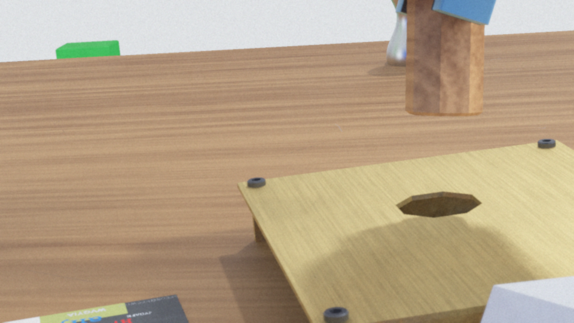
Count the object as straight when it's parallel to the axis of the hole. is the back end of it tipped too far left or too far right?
right
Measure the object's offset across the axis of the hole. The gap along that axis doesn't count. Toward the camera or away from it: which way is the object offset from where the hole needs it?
Away
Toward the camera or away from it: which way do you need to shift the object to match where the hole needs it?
Toward
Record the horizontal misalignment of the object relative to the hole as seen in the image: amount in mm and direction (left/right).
3.0 mm right
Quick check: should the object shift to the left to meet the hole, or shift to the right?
It should shift to the left.
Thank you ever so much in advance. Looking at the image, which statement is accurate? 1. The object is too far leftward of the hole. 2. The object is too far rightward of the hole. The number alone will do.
2
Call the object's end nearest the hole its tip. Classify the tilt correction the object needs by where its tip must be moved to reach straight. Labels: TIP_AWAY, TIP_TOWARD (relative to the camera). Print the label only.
TIP_AWAY
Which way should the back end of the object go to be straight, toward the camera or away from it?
Toward the camera, by 10°.
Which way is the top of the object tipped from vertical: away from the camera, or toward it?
away
